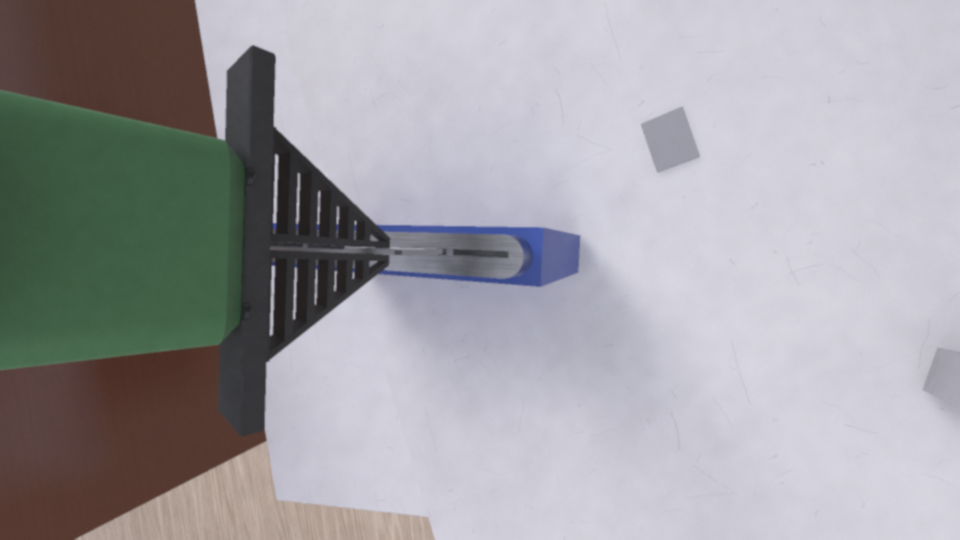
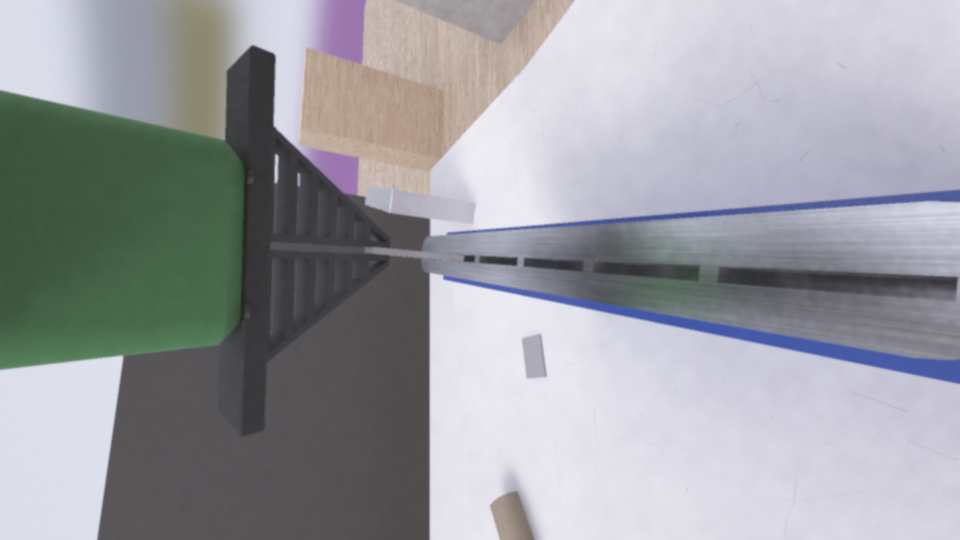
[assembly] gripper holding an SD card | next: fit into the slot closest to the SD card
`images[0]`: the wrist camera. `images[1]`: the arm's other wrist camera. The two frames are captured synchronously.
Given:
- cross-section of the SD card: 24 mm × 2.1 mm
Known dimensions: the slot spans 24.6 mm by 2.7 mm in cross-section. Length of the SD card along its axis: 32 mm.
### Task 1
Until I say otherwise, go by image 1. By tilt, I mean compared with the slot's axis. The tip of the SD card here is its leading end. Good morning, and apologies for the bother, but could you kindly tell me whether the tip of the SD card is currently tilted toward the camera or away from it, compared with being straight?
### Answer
Away

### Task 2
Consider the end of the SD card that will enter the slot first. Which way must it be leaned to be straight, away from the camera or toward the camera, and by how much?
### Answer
Toward the camera, 4°
